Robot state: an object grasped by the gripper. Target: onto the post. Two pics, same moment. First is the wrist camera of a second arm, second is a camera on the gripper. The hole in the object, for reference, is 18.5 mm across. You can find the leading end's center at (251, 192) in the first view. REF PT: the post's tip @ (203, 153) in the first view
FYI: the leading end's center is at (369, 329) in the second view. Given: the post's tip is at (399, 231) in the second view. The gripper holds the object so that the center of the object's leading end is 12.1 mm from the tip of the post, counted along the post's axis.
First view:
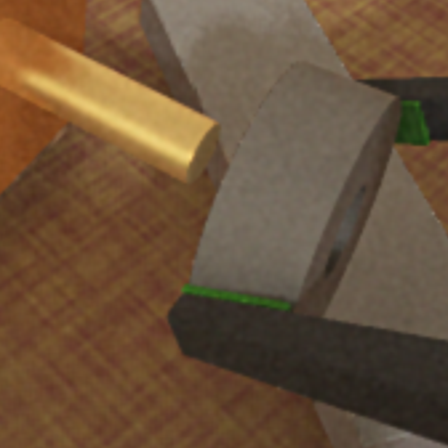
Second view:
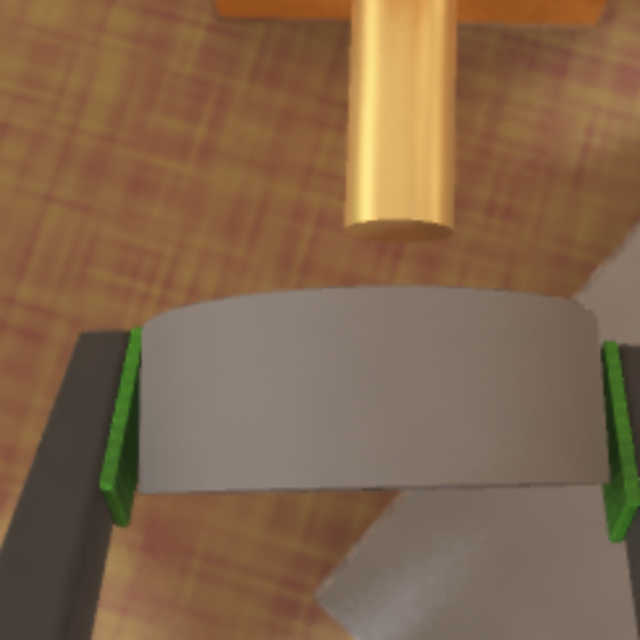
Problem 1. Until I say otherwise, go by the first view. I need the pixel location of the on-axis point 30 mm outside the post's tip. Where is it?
(345, 226)

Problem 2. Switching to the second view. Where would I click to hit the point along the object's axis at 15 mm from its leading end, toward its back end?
(372, 457)

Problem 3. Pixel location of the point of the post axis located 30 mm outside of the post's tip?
(393, 484)

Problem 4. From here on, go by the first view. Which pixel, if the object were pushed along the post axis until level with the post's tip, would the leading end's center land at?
(195, 162)

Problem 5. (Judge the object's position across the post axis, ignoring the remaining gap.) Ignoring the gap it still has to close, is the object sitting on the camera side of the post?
Yes

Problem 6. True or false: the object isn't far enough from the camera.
True

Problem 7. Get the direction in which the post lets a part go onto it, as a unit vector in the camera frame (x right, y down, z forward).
[-0.83, -0.41, 0.37]

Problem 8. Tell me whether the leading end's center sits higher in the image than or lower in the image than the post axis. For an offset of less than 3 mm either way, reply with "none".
none

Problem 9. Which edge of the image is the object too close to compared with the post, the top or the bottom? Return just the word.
bottom

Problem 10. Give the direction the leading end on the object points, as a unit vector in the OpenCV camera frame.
[-0.86, -0.35, 0.36]

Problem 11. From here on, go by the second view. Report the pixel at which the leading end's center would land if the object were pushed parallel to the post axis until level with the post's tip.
(372, 230)

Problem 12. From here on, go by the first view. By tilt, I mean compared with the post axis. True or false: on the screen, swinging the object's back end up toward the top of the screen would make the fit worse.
True

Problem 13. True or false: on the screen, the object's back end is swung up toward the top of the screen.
True

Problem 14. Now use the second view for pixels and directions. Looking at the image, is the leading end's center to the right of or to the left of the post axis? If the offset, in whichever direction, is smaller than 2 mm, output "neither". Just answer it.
Left

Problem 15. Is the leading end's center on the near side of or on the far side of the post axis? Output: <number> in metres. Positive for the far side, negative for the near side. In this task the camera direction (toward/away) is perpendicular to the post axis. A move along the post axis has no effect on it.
0.000
